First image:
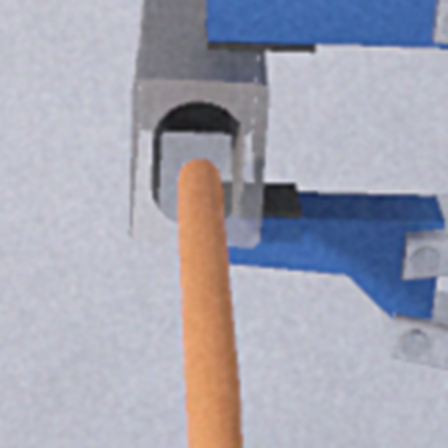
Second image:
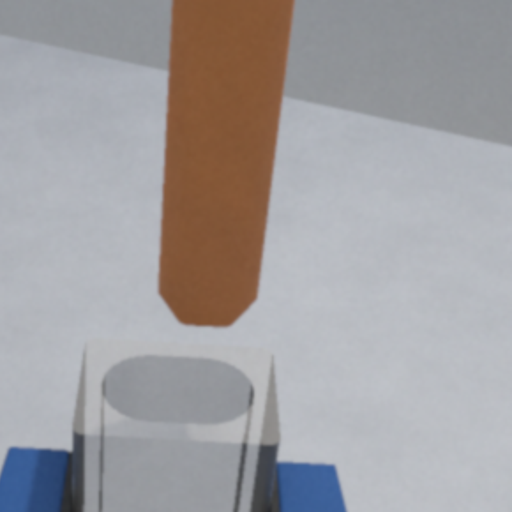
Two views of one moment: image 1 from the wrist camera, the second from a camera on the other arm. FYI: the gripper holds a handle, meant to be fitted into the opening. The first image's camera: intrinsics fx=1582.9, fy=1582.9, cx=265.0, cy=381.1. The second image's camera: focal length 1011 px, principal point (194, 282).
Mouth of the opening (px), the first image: (197, 165)
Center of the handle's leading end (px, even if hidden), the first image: (198, 185)
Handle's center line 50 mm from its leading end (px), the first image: (213, 406)
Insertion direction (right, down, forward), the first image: [-0.03, -0.56, 0.83]
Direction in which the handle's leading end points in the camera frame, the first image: [-0.07, -0.57, 0.82]
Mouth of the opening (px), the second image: (178, 388)
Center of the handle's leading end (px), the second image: (205, 318)
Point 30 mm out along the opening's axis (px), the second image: (194, 179)
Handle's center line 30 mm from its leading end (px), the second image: (225, 89)
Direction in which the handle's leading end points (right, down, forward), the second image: [-0.06, 0.80, 0.60]
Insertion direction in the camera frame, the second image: [-0.07, 0.82, 0.57]
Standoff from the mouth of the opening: 1.1 cm
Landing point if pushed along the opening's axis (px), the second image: (198, 389)
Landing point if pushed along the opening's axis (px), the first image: (198, 148)
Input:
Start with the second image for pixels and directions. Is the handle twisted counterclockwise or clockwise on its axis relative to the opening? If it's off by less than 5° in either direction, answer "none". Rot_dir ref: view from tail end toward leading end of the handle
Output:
none
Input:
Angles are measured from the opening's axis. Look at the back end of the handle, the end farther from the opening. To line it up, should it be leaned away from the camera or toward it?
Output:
Away
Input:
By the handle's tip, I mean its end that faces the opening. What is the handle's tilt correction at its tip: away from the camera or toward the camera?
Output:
The tip needs 2° toward the camera.
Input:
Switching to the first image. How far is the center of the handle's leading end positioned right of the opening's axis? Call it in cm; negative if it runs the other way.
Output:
0.0
